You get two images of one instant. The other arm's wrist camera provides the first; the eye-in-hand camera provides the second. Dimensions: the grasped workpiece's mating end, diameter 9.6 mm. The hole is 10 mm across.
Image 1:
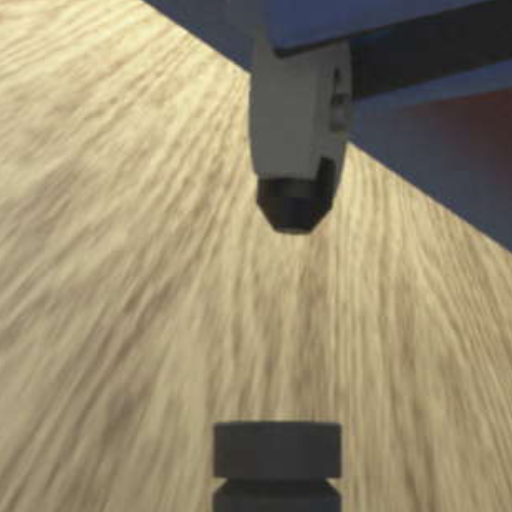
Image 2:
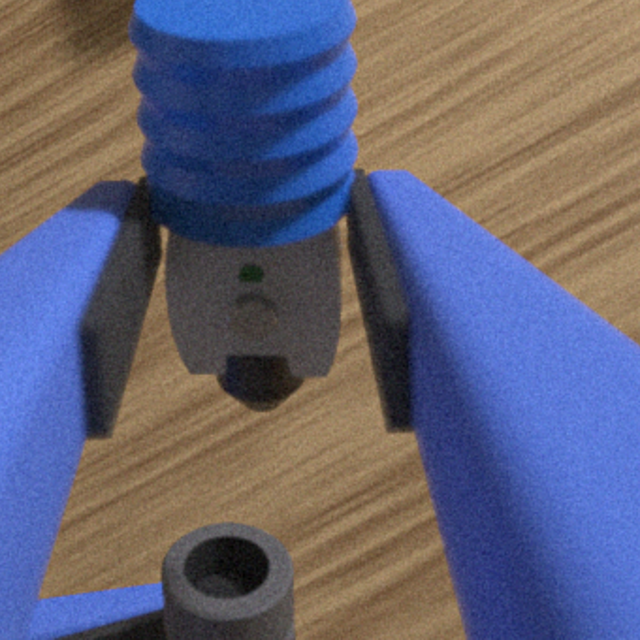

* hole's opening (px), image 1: (277, 422)
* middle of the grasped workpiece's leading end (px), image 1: (292, 231)
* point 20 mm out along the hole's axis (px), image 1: (277, 253)
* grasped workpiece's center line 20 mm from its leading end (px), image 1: (305, 67)
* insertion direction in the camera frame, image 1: [0.00, 1.00, 0.00]
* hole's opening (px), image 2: (226, 566)
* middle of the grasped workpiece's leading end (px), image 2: (262, 397)
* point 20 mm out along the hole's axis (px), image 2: (219, 420)
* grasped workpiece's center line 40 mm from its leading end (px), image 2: (243, 58)
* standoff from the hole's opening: 23.4 mm
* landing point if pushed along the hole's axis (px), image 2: (268, 571)
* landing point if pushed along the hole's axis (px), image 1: (291, 423)
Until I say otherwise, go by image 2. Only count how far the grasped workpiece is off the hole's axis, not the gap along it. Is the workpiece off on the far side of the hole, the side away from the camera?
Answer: No
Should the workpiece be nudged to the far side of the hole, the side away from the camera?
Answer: Yes
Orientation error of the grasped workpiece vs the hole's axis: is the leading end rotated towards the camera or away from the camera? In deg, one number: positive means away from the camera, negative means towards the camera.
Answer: 5
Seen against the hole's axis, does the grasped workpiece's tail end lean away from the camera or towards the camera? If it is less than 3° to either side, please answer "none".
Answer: towards
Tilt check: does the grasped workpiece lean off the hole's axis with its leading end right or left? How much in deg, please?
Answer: right, 1°
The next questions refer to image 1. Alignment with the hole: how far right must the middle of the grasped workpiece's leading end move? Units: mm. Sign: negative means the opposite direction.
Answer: -1.7
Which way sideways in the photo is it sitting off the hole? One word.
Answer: right
